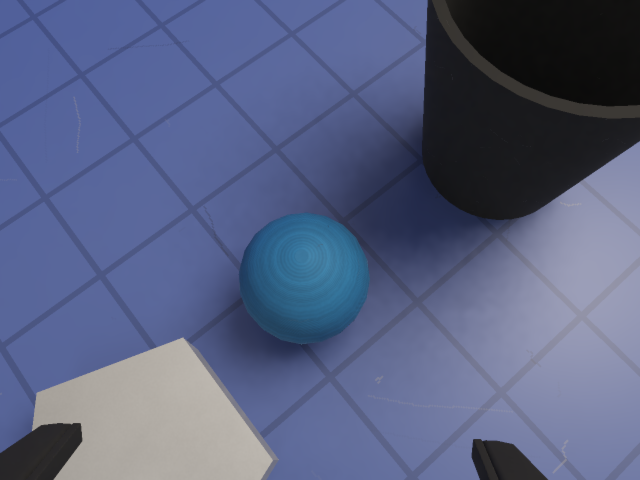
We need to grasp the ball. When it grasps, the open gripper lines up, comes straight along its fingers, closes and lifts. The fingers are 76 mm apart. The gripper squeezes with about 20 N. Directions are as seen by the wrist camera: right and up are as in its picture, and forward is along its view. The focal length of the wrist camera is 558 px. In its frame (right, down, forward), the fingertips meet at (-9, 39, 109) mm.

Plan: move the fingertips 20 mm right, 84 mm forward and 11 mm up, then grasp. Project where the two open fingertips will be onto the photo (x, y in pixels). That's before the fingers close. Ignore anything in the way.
(243, 317) and (463, 325)

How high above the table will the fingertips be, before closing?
19 mm

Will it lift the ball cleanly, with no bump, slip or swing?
No

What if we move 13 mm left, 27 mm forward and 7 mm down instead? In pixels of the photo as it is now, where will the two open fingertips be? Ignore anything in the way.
(77, 421) and (388, 433)

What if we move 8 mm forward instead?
(98, 418) and (461, 433)

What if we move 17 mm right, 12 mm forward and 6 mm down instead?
(184, 440) and (534, 454)
